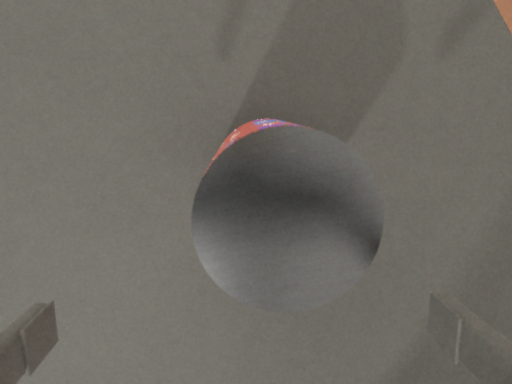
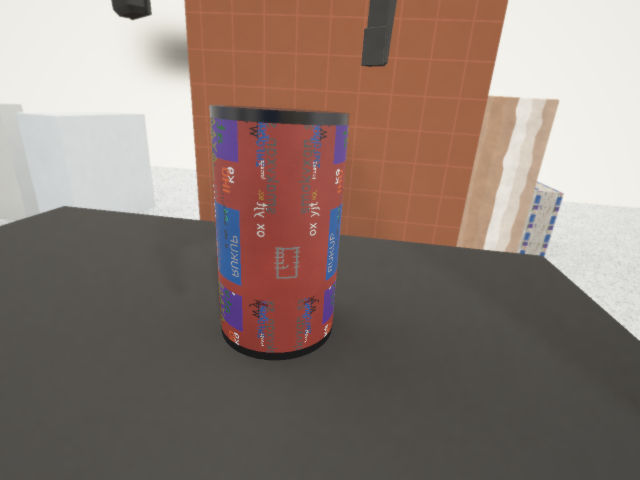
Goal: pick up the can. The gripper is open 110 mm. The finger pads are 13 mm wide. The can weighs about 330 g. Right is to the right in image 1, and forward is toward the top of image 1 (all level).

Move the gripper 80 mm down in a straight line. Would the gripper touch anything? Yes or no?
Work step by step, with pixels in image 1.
Path of the gripper's tip: (245, 315) to (243, 235)
Height above the table: 145 mm to 65 mm
Nothing is in the way.
Answer: No
